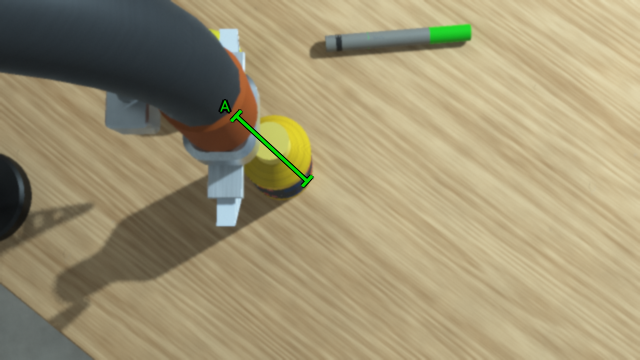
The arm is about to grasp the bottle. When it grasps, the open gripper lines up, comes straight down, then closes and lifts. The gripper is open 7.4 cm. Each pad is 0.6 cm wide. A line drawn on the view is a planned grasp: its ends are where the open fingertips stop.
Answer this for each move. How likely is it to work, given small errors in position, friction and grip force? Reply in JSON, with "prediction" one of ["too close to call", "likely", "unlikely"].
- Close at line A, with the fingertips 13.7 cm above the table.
{"prediction": "likely"}
